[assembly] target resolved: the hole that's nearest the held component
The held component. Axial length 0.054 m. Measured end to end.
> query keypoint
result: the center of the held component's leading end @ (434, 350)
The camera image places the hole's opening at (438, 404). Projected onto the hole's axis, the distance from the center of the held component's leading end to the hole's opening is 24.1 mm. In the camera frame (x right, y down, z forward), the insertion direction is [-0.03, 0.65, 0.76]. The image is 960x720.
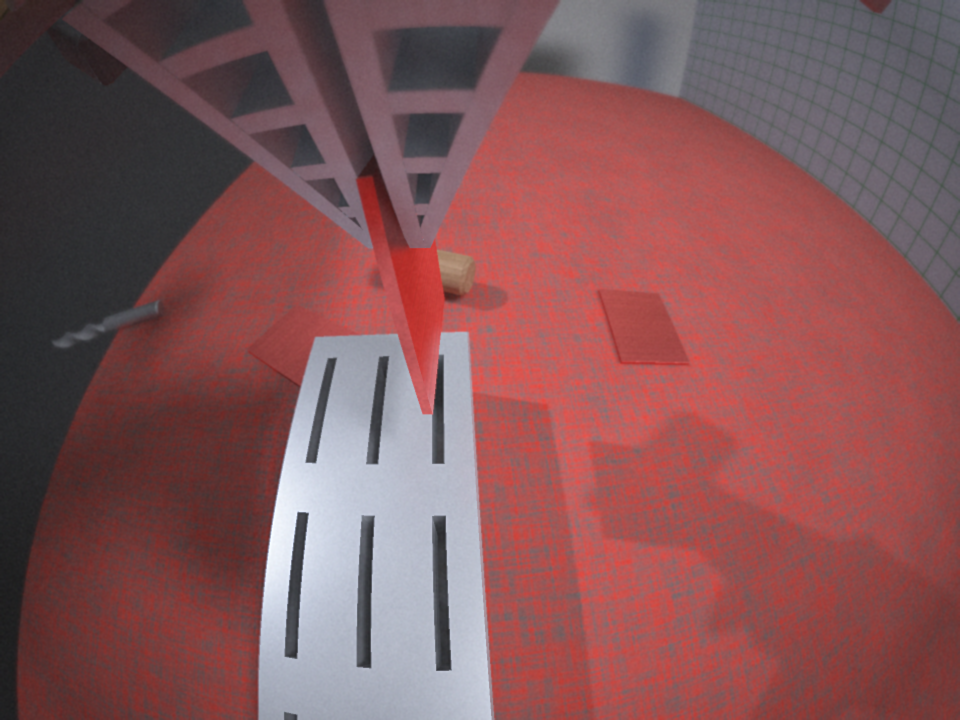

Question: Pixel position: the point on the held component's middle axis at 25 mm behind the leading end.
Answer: (418, 269)
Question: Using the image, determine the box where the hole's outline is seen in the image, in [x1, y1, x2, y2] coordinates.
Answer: [431, 354, 444, 464]
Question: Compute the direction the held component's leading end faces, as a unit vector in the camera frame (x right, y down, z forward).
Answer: [0.06, 0.65, 0.76]
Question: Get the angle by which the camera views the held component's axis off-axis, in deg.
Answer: 43 degrees
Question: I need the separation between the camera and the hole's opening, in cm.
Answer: 11.6 cm
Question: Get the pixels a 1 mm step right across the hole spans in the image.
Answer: 3.3
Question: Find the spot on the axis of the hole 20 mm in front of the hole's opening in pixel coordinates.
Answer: (433, 360)
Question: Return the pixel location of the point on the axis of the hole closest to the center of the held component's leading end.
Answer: (432, 350)
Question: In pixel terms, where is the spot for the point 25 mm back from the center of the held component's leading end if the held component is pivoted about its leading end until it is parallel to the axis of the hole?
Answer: (428, 268)
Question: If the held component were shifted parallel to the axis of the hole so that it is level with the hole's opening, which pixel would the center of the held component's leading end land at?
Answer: (439, 404)
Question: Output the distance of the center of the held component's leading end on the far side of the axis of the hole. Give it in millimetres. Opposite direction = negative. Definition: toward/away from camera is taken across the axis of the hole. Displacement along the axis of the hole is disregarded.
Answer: 0
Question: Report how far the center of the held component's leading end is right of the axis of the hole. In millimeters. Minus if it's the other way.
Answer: 1
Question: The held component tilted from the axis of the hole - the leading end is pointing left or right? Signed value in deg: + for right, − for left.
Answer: 5
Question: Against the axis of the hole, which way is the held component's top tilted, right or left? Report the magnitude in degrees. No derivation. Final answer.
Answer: Left, 5 degrees
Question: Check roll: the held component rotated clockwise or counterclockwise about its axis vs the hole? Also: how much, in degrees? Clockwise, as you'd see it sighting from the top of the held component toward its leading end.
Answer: Clockwise, 4 degrees
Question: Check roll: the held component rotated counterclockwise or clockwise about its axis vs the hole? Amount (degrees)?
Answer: Clockwise, 4 degrees
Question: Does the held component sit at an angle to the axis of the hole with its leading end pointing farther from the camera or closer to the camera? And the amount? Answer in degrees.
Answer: Closer, 1 degree
